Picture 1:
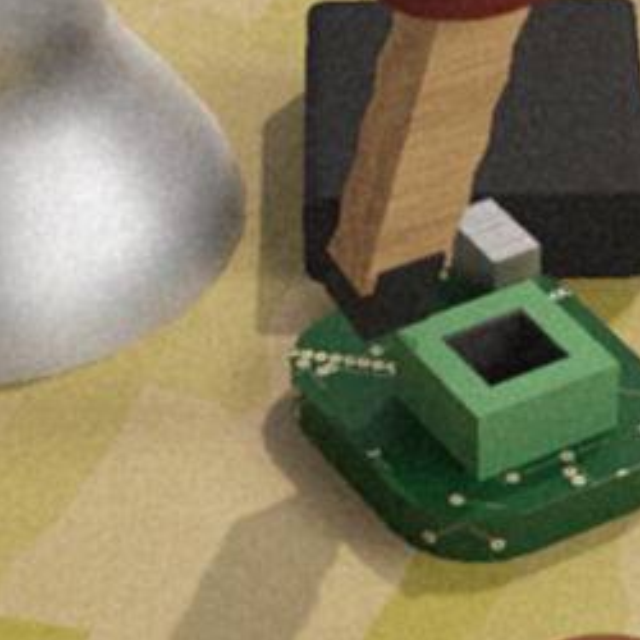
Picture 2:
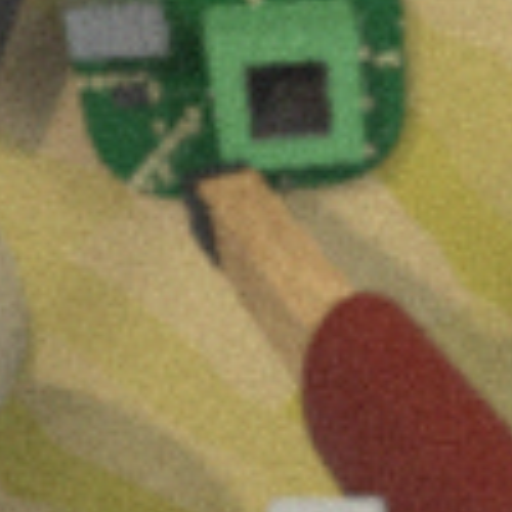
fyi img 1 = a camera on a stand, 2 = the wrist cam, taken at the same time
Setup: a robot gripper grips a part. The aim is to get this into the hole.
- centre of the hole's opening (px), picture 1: (505, 346)
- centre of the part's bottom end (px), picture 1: (375, 306)
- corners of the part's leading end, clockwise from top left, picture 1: (325, 291), (386, 270), (424, 321), (363, 342)
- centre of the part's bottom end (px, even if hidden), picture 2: (215, 195)
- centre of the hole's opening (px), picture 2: (288, 101)
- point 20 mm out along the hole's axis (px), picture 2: (303, 181)
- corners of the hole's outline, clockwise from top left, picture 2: (245, 67), (324, 61), (330, 133), (253, 139)
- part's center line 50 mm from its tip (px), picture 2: (364, 388)
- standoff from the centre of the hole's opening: 3.1 mm
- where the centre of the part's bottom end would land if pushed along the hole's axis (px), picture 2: (214, 182)
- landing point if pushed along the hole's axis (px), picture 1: (375, 328)
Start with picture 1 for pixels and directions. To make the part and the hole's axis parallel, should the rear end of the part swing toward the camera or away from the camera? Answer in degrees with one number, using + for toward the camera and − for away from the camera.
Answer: -10
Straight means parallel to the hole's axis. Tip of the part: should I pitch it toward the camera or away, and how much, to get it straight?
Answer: Toward, 10°
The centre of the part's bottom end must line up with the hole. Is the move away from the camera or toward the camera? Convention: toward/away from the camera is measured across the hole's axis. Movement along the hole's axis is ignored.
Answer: toward
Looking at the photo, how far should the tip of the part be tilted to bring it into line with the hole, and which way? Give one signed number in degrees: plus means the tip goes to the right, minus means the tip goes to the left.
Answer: 12°
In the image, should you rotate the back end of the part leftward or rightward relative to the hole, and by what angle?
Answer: Leftward, 12°
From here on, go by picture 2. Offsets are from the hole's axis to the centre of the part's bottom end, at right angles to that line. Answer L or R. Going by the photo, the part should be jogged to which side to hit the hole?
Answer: R
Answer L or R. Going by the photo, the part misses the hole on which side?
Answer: L
